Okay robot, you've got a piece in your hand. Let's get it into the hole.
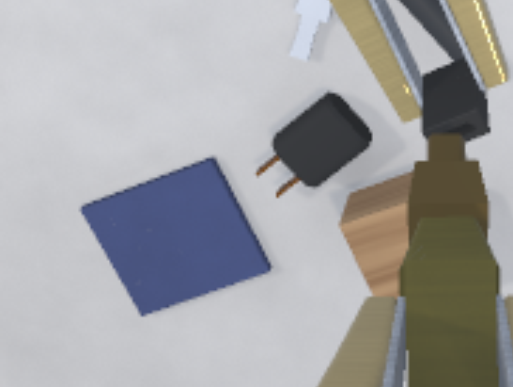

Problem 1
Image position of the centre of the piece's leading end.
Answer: (445,137)
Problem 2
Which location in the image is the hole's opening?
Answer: (455,132)
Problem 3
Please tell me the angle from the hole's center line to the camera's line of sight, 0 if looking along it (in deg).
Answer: 32.3 deg
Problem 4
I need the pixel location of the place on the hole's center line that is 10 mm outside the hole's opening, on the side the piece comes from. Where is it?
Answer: (456,161)
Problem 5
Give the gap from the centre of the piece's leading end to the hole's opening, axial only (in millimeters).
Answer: 2 mm
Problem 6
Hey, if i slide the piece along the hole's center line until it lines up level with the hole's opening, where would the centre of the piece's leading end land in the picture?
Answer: (445,132)
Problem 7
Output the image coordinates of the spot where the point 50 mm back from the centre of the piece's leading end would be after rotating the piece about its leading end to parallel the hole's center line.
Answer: (447,327)
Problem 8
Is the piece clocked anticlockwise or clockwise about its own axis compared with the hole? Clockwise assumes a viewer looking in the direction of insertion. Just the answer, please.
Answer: Clockwise
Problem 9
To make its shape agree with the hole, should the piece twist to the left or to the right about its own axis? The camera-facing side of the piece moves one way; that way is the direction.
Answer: Left
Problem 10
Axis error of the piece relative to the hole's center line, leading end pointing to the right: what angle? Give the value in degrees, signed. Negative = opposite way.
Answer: -0.6
